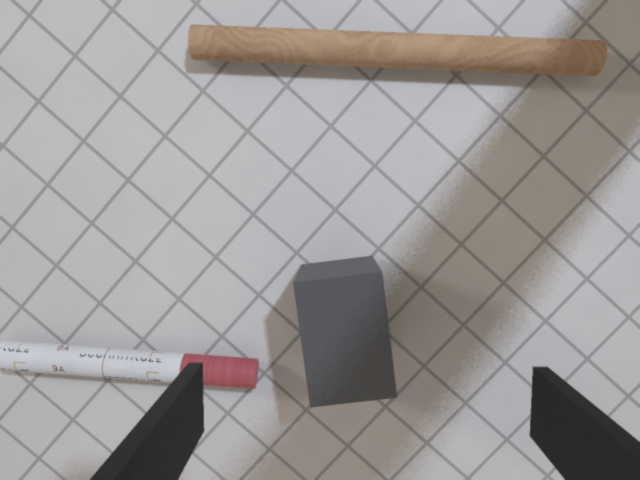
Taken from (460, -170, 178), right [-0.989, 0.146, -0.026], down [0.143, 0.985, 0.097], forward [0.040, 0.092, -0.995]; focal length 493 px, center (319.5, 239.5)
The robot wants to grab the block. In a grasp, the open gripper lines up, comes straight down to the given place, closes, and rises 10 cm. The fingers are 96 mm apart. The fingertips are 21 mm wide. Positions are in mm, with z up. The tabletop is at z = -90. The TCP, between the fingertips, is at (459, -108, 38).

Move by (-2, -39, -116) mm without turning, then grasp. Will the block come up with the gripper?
No.
